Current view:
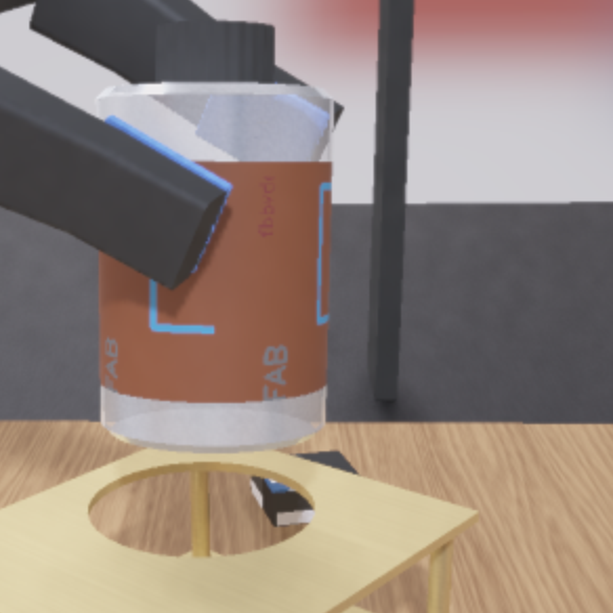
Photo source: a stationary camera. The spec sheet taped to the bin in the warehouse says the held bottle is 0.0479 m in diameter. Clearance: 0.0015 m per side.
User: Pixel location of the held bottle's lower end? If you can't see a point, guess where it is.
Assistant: (213, 428)
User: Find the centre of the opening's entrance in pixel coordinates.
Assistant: (201, 505)
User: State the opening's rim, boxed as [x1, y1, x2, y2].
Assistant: [88, 462, 315, 557]
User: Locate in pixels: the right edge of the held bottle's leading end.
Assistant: (315, 429)
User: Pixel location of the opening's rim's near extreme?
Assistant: (201, 557)
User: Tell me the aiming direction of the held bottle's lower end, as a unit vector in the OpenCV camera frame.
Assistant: [0.00, 0.98, 0.22]
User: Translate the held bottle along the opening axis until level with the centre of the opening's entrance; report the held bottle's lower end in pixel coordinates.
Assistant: (214, 513)
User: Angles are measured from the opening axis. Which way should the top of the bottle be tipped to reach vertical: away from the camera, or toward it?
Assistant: toward
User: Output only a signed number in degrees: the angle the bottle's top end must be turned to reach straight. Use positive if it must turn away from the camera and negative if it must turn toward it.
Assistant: -8
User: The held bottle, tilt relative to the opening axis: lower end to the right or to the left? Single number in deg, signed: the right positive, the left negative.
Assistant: -1
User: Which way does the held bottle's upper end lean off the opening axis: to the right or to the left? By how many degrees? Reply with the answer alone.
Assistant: 1° right
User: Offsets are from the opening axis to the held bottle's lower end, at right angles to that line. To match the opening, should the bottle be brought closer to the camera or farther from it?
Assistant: Farther
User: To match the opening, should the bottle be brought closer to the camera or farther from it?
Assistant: Farther
